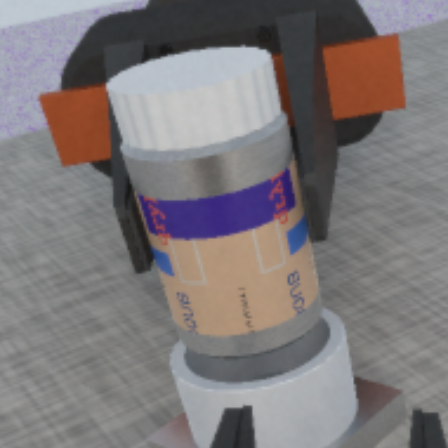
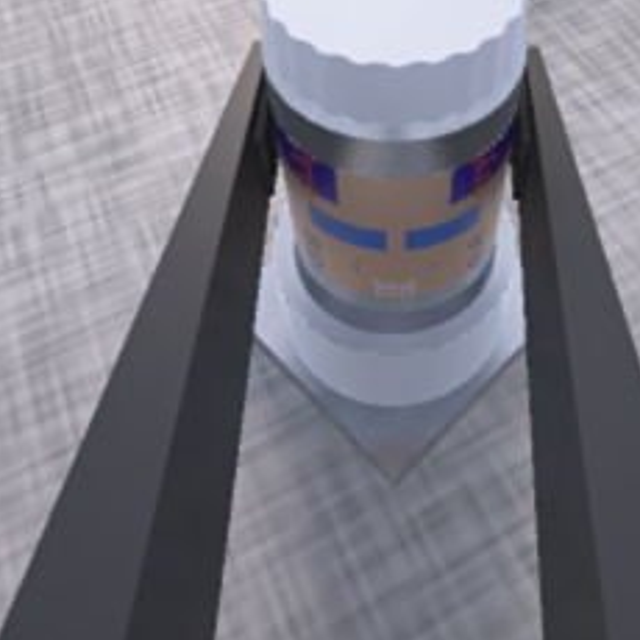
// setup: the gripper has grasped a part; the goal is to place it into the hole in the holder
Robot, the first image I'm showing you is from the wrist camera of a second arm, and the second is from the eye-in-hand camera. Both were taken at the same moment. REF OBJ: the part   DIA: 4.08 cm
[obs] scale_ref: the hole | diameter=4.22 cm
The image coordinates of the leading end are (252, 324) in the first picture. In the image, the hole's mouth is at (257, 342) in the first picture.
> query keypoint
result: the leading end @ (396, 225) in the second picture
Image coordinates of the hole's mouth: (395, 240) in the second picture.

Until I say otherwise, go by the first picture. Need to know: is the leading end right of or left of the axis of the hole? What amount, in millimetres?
Left, 0.2 mm
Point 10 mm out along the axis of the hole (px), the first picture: (249, 310)
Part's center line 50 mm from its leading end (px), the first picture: (207, 143)
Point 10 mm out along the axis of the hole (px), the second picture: (395, 213)
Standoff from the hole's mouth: 5.7 mm
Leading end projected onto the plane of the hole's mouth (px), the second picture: (396, 240)
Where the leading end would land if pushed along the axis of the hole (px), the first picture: (256, 342)
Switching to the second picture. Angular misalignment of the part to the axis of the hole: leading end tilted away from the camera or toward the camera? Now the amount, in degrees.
0 deg
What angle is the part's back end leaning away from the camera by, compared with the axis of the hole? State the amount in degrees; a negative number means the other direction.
0
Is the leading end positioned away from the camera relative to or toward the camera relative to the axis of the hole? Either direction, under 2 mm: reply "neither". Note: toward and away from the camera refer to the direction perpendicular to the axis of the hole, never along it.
neither
